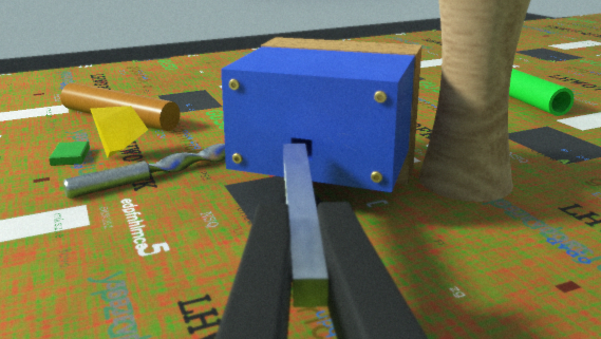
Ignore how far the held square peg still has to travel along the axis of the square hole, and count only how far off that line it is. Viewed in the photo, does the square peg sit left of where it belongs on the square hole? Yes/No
Yes
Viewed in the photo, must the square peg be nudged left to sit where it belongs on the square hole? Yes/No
No
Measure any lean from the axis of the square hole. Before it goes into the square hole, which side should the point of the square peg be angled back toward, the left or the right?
It should be angled back toward the right.
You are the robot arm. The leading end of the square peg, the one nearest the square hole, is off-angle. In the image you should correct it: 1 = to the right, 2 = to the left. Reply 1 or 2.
1
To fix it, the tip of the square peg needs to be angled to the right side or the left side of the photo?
It needs to be angled to the right side.
